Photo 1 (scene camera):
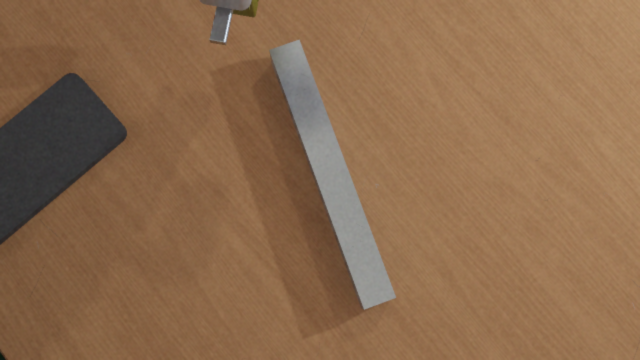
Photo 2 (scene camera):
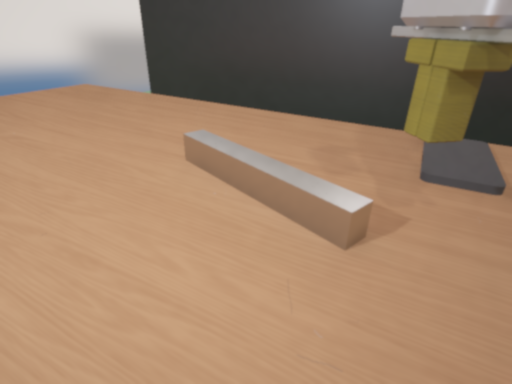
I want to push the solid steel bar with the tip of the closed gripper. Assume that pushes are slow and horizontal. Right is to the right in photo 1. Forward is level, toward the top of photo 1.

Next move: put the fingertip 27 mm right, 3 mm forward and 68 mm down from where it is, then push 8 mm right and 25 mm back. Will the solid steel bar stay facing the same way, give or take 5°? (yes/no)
yes
